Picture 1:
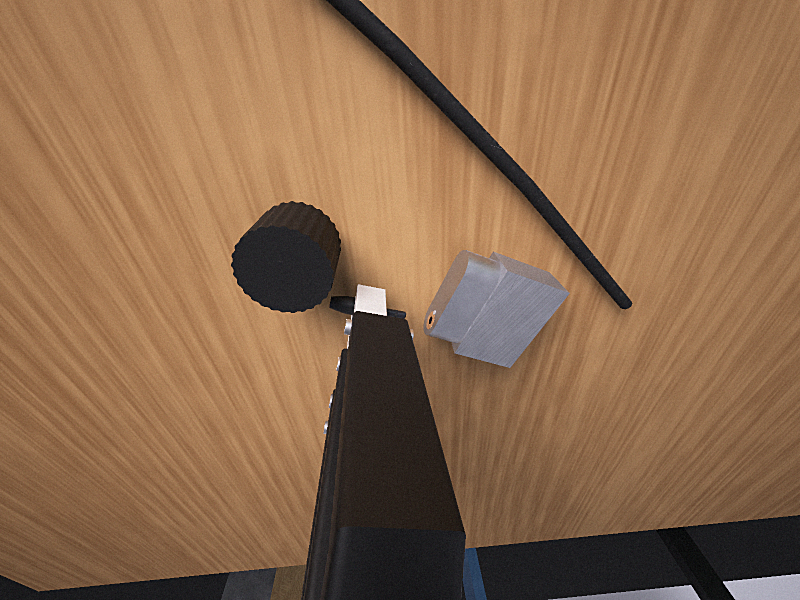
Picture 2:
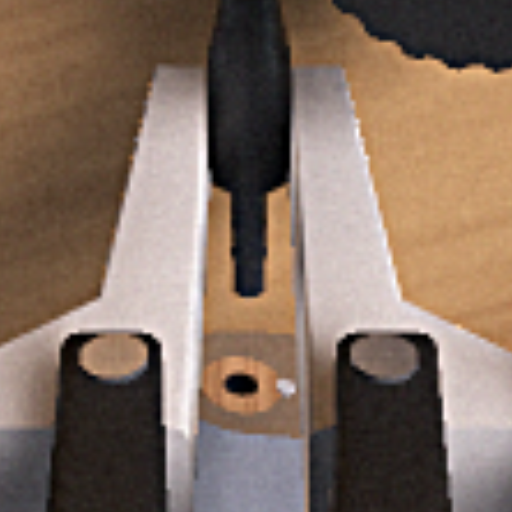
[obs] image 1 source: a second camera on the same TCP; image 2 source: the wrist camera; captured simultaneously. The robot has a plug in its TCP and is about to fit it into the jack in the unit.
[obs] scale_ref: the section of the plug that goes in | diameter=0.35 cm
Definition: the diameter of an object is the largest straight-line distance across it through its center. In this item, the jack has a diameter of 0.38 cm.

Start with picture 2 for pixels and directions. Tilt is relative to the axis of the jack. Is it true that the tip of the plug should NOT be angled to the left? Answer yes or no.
no
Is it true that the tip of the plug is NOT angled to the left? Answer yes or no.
yes
